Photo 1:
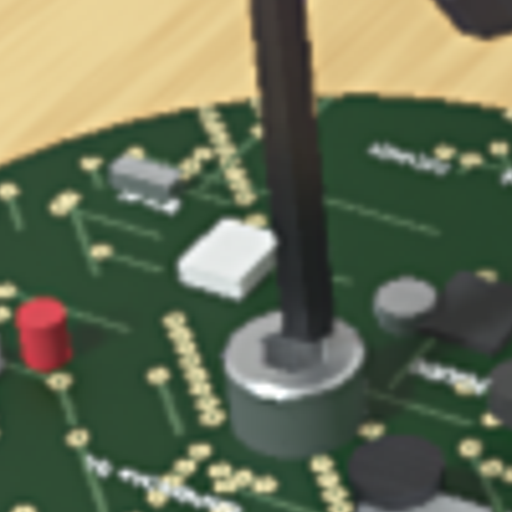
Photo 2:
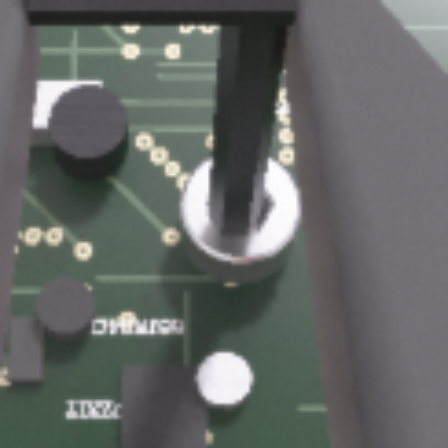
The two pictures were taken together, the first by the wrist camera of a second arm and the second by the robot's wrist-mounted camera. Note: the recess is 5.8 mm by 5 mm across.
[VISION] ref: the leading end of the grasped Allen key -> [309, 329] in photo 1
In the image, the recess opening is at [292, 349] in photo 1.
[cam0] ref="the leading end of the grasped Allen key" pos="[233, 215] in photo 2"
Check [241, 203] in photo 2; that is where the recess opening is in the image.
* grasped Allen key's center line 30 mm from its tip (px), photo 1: [279, 19]
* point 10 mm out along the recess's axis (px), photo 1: [282, 252]
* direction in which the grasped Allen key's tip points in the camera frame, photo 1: [-0.02, 0.76, 0.65]
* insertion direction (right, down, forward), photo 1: [-0.02, 0.76, 0.65]
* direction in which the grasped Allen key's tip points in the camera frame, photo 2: [0.00, 0.44, 0.90]
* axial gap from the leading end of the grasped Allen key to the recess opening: 1 mm
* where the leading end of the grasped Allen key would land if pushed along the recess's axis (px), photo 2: [233, 219]
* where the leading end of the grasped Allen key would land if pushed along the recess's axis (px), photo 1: [310, 341]
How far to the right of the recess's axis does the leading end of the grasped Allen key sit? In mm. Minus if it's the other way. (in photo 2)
-1
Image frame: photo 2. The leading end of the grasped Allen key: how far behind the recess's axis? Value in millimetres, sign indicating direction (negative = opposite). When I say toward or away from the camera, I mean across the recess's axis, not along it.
-2
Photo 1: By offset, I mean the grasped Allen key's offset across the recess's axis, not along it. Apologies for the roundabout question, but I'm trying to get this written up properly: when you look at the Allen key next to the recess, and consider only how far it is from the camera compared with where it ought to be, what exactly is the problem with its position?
It's too far from the camera
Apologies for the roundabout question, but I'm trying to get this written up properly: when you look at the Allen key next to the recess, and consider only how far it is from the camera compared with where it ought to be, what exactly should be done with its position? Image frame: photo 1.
Move it closer to the camera
